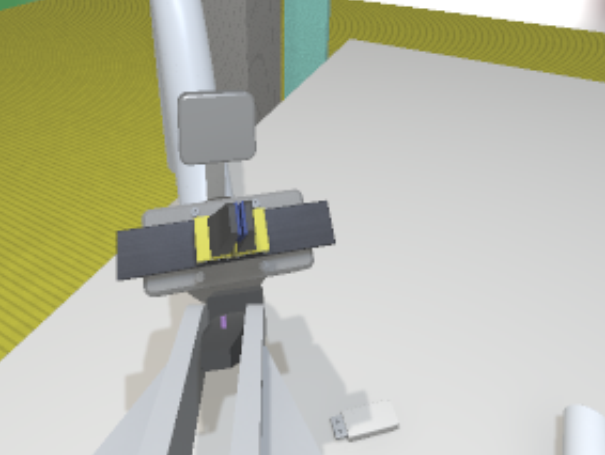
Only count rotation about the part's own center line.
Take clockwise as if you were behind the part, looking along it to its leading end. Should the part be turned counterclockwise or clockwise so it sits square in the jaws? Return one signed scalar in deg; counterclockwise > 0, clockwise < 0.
-7.0
